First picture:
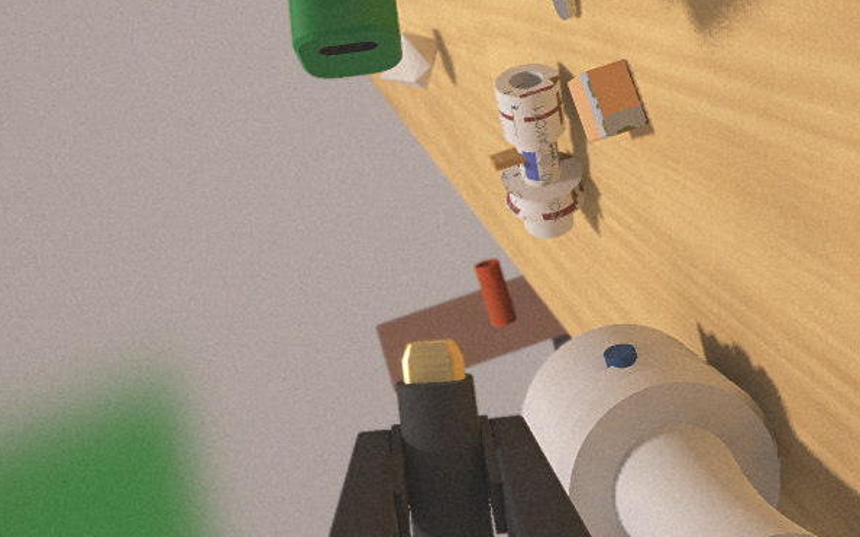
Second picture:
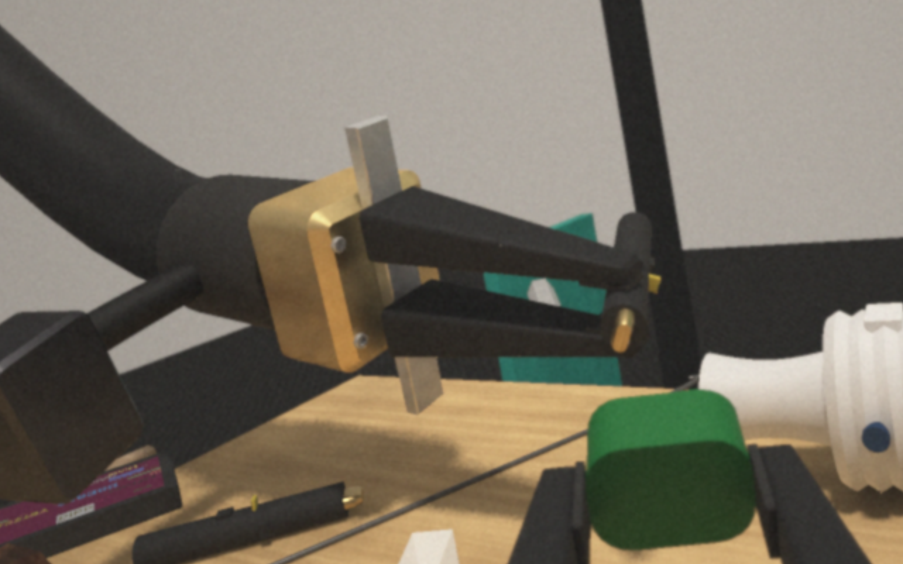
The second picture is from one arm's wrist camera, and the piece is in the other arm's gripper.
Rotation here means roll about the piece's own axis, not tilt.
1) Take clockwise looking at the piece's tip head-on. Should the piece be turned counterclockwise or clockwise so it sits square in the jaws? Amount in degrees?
20° counterclockwise

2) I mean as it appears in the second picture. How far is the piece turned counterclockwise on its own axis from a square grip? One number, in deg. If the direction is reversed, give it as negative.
-20

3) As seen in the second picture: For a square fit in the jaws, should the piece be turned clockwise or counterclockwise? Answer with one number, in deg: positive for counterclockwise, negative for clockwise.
20

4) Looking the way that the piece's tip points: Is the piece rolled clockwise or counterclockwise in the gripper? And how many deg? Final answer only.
20° counterclockwise
